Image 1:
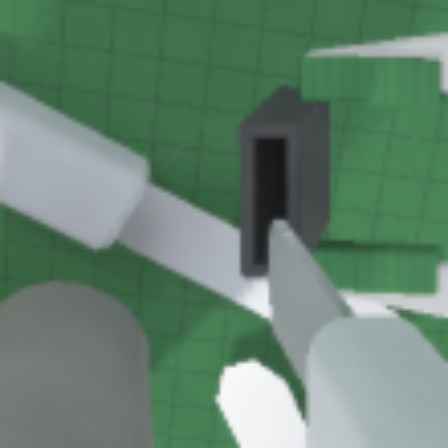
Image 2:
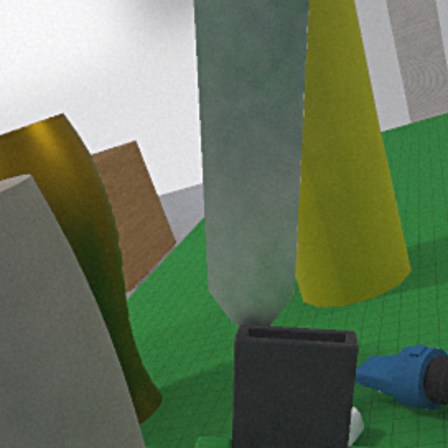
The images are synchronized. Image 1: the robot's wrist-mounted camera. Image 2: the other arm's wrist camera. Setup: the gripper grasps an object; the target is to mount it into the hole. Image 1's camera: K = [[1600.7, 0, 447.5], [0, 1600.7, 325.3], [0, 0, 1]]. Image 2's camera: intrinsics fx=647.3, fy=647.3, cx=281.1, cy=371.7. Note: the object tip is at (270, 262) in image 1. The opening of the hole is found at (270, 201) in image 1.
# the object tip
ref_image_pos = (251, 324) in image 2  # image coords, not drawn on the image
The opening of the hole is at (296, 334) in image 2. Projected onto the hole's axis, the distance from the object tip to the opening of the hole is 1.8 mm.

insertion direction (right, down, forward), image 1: [0.03, -0.26, 0.97]
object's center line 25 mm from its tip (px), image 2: (251, 211)
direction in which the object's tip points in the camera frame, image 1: [-0.25, -0.26, 0.93]
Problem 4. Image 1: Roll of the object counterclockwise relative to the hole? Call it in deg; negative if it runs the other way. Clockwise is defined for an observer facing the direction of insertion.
-1
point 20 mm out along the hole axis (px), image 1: (251, 227)
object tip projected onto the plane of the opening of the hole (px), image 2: (251, 332)
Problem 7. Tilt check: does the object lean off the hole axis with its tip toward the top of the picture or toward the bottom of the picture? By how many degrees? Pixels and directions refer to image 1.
1 degree up
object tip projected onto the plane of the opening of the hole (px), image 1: (271, 260)
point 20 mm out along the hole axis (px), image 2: (302, 238)
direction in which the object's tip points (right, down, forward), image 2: [-0.03, 0.77, 0.64]
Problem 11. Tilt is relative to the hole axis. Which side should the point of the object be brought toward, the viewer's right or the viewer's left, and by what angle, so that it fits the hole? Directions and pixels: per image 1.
The viewer's right, 16°
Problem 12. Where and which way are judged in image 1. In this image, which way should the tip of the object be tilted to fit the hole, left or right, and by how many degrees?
Right, 16 degrees
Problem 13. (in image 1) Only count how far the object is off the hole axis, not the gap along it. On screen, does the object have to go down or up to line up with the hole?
Up
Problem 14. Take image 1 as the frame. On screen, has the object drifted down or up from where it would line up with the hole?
Down
